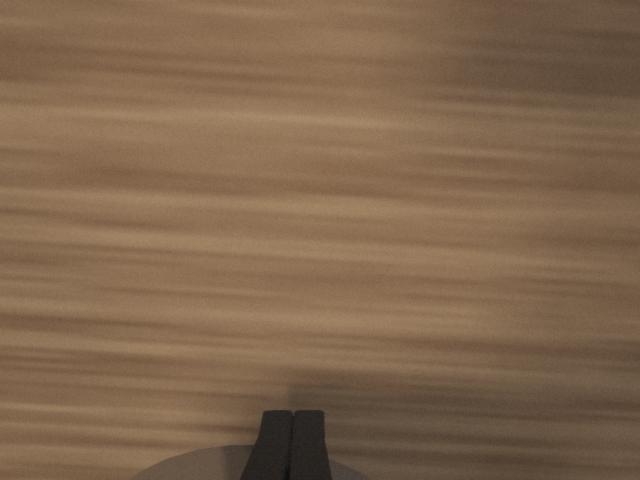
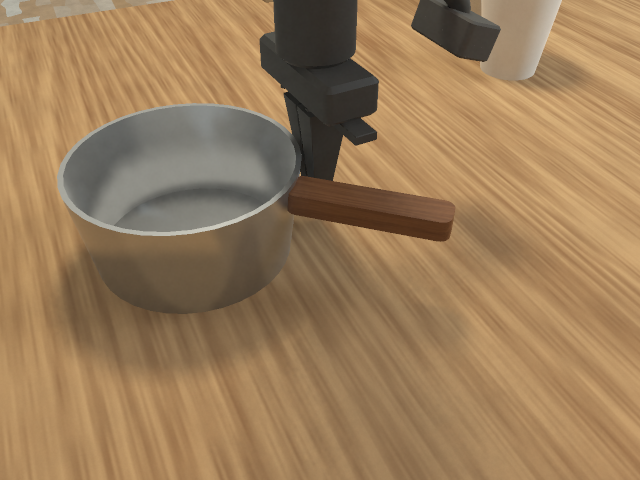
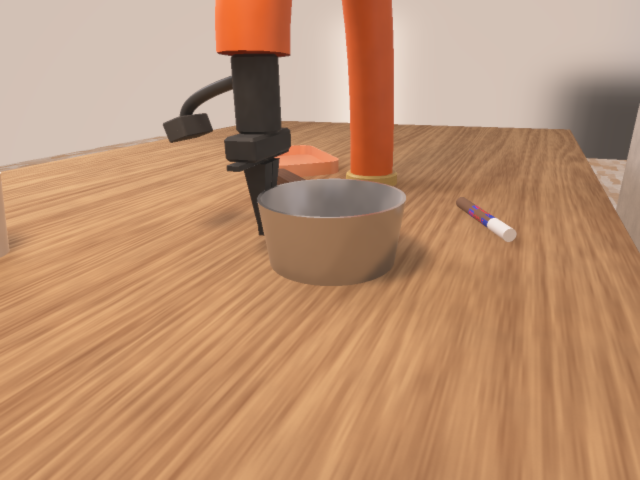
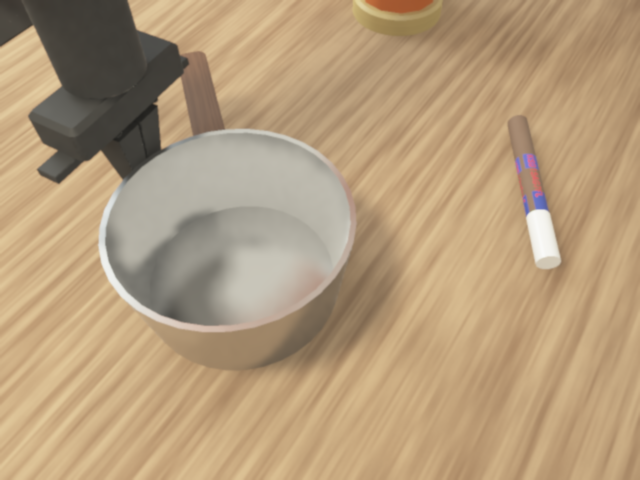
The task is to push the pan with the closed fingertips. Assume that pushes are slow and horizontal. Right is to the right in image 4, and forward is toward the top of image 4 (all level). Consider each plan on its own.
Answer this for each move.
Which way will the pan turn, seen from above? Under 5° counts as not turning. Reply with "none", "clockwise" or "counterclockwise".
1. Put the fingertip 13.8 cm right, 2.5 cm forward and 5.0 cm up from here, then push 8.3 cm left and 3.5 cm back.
counterclockwise
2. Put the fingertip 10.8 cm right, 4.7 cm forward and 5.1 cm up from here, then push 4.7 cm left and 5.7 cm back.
counterclockwise
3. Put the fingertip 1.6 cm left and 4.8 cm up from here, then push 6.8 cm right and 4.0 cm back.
none
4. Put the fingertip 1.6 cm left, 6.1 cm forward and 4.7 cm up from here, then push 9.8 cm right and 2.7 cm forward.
clockwise
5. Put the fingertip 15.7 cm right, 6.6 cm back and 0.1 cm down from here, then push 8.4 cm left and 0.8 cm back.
clockwise
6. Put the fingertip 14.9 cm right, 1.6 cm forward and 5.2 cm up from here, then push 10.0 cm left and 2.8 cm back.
counterclockwise
